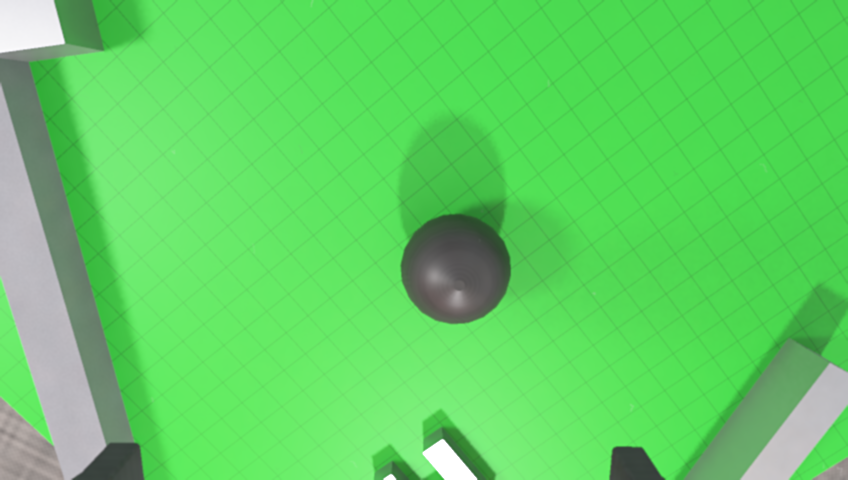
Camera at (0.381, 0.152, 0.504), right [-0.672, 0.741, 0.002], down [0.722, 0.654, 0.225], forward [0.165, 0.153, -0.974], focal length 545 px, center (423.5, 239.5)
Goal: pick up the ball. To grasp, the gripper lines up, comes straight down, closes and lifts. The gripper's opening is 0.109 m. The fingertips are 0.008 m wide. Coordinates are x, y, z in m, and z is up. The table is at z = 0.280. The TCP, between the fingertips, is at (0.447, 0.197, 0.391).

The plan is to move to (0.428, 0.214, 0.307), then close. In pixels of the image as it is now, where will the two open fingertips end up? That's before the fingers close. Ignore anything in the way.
(318, 319) and (602, 321)

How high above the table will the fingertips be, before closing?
0.027 m

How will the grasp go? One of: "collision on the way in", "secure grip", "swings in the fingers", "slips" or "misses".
slips
